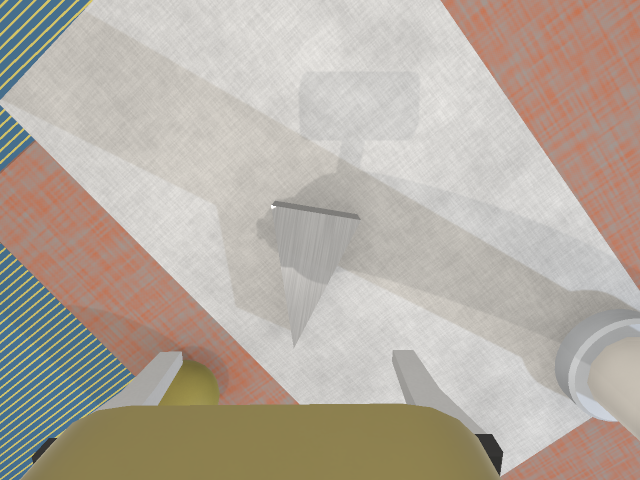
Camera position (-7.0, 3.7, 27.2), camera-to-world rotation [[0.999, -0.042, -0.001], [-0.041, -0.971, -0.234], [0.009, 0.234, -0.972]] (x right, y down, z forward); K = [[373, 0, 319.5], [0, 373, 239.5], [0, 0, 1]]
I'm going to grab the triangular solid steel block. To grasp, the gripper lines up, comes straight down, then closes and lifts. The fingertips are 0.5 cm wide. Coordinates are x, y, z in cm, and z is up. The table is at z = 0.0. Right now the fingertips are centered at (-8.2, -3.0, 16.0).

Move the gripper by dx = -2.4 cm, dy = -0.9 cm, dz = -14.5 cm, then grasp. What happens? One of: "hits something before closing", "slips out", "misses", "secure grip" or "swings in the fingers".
hits something before closing

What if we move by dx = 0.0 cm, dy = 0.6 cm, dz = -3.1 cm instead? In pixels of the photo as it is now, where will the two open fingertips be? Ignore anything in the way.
(206, 302) and (377, 301)

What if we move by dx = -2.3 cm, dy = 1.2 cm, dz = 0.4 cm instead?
(99, 334) and (321, 332)
